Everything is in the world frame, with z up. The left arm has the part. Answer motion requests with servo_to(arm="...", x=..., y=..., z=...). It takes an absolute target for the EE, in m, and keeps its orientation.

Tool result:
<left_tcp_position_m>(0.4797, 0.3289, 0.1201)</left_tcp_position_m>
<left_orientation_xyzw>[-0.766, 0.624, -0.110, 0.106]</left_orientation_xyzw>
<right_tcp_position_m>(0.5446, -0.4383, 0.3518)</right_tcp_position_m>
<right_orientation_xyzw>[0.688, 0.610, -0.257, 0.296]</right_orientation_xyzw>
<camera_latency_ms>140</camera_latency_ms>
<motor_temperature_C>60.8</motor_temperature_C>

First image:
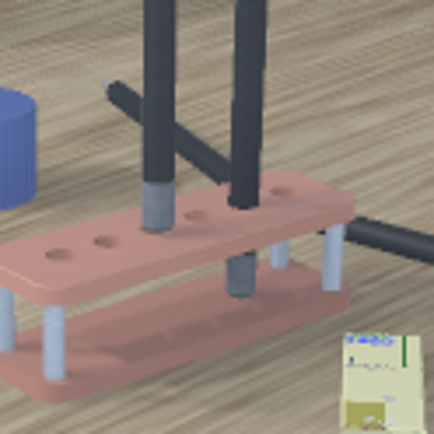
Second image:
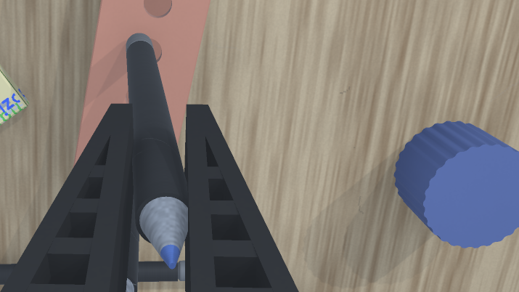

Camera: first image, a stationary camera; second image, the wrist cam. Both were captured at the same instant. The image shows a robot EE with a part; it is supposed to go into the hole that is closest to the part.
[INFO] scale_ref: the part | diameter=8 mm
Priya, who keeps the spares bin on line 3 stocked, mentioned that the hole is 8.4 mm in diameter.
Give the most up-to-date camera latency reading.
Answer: 140 ms
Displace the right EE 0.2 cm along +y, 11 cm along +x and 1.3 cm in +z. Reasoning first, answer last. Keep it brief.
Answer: Now at (0.5446, -0.4383, 0.3518)
Move by (0.1100, 0.0020, 0.0130)
x: 0.5446 + 0.1100 = 0.6546
y: -0.4383 + 0.0020 = -0.4363
z: 0.3518 + 0.0130 = 0.3648
=> servo_to(arm="right", x=0.6546, y=-0.4363, z=0.3648)
